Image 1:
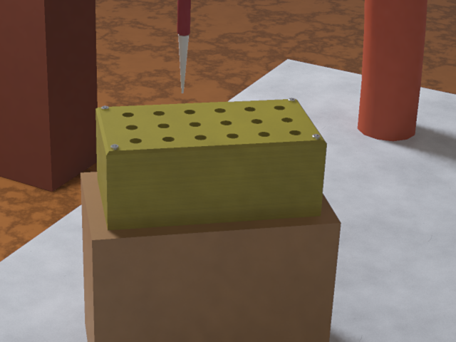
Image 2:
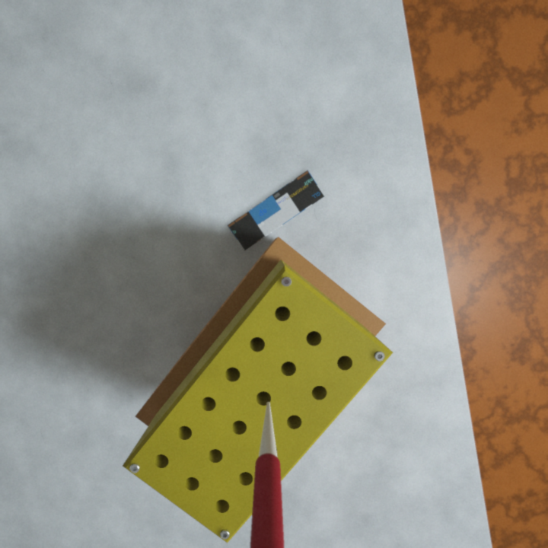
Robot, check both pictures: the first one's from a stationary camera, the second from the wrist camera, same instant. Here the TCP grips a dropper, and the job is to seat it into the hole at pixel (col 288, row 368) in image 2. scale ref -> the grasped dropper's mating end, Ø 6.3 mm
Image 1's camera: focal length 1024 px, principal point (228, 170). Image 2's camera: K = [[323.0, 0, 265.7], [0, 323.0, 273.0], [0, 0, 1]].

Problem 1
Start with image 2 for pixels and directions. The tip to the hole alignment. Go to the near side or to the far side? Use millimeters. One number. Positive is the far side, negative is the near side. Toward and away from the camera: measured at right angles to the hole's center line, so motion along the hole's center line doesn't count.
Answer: -5.1
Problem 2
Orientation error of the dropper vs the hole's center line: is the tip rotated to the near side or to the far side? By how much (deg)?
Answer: 0°
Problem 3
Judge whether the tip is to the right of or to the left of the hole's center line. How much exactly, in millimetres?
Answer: left, 10.2 mm
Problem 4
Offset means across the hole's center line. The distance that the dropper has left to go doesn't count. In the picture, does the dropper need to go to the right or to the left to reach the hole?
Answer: It needs to go to the right.
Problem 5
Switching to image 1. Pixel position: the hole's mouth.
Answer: (163, 125)
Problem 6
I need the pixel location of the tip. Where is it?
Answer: (182, 93)
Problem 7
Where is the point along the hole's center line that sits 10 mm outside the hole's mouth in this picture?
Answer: (163, 111)
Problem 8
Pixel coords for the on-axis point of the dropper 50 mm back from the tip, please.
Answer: (184, 13)
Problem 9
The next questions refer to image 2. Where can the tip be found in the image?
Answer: (268, 403)
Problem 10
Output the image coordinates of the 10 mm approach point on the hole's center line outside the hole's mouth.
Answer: (289, 377)
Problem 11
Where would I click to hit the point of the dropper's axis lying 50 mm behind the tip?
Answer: (267, 495)
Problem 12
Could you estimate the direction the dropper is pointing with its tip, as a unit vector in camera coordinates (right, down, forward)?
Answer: [0.01, -0.10, 0.99]
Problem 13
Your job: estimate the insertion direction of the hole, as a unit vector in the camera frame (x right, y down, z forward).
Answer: [0.01, -0.10, 0.99]
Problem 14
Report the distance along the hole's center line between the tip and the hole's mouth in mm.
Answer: 23.0 mm
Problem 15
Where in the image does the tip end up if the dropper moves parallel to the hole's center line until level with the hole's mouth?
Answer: (268, 380)
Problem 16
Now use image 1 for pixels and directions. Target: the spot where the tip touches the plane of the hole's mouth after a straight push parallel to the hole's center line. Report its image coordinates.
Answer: (181, 127)
